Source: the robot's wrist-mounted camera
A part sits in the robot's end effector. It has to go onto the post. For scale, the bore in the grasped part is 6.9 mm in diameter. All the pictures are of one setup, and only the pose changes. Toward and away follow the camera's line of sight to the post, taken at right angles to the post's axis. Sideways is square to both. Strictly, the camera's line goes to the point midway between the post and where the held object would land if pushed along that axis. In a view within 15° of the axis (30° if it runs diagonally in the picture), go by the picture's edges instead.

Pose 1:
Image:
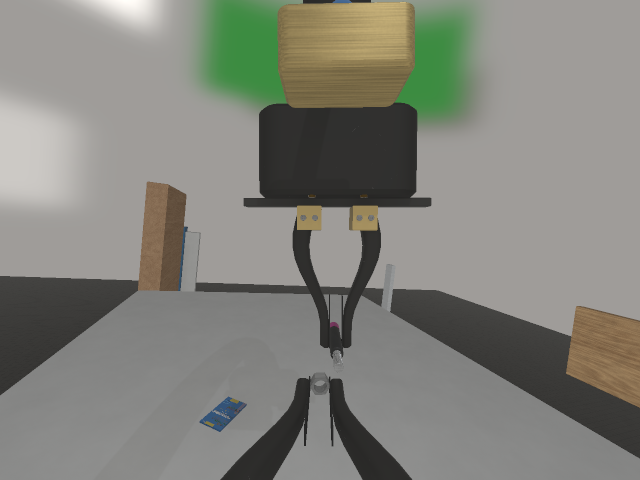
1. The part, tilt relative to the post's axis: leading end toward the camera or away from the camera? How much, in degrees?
toward, 6.8 degrees
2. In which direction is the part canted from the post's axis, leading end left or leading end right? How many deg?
left, 6.4 degrees
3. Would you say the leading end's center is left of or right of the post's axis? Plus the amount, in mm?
left, 11.5 mm
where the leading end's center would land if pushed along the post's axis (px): [319, 367]
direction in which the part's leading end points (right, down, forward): [-0.10, -0.12, 0.99]

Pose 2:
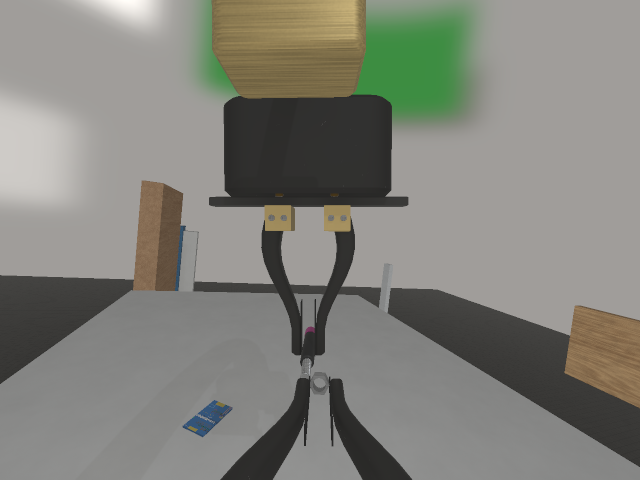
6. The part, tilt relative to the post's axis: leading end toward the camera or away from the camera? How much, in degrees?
away, 7.7 degrees
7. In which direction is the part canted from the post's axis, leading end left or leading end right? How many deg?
right, 5.8 degrees
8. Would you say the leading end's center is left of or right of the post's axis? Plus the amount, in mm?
right, 8.5 mm
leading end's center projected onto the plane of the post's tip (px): [320, 377]
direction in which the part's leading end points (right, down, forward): [0.11, 0.13, 0.99]

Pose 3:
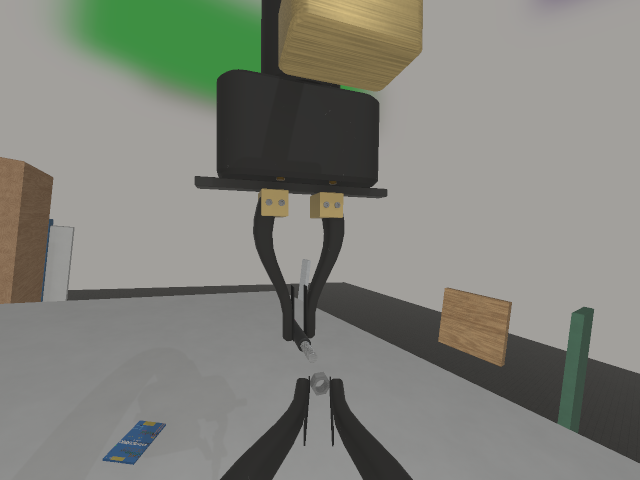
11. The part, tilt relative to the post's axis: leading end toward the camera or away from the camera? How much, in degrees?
toward, 3.3 degrees
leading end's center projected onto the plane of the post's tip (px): [313, 372]
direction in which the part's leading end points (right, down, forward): [-0.33, -0.07, 0.94]
